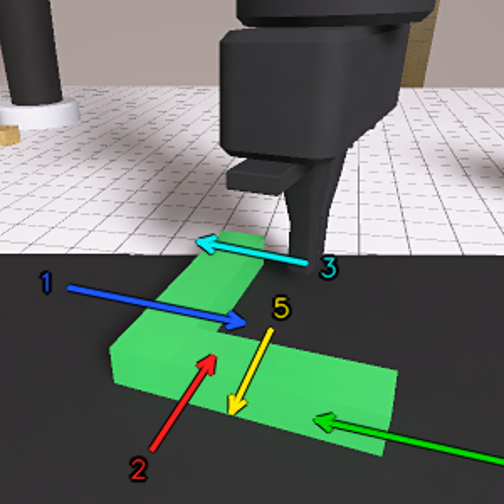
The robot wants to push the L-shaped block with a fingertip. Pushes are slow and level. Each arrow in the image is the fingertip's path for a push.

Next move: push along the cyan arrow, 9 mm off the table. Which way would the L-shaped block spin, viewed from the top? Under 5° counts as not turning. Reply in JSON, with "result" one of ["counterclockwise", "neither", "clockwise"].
{"result": "counterclockwise"}

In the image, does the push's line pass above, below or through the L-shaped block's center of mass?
Above it

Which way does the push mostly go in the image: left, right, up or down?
left

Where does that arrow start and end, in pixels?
From (305, 263) to (199, 242)
